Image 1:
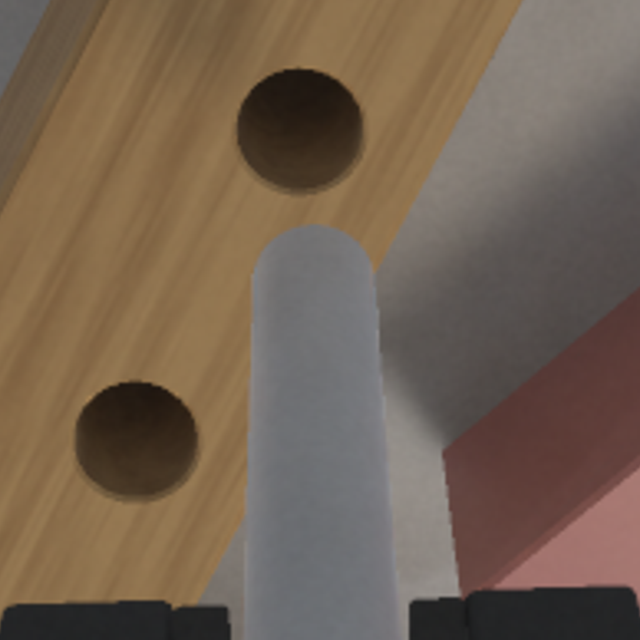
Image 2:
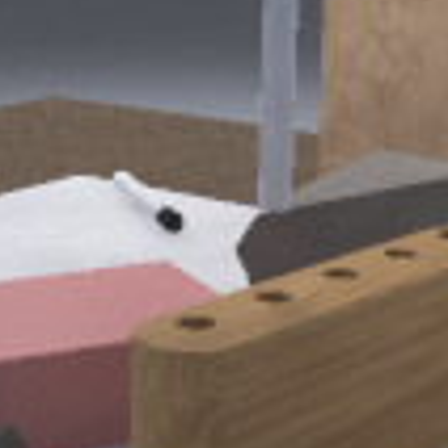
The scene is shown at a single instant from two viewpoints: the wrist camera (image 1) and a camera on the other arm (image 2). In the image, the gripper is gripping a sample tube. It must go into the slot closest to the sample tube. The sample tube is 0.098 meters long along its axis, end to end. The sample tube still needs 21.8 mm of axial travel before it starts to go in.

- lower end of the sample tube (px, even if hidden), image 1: (313, 276)
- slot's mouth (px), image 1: (299, 130)
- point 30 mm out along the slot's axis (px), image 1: (302, 281)
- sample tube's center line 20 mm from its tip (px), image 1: (316, 404)
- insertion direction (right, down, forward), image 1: [-0.02, -0.22, 0.98]
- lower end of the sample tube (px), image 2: (274, 208)
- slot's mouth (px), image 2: (272, 296)
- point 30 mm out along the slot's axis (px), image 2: (275, 177)
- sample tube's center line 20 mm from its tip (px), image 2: (277, 127)
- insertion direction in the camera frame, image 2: [-0.01, 0.94, 0.34]
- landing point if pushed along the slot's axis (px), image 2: (272, 292)
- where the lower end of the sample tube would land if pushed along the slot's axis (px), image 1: (310, 167)
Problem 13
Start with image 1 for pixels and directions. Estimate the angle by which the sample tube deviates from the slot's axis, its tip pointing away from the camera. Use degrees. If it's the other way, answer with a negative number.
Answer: -1
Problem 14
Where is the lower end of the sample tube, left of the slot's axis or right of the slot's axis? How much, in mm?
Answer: 1 mm right
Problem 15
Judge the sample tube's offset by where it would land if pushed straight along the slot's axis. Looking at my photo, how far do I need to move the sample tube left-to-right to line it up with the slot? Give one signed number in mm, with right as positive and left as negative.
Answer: -1 mm
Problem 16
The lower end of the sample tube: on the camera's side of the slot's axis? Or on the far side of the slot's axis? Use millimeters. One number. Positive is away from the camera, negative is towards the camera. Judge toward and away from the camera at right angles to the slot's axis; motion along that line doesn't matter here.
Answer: +3
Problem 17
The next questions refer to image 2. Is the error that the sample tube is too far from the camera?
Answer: Yes
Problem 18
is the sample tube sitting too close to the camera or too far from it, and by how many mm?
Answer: too far from the camera, 3 mm
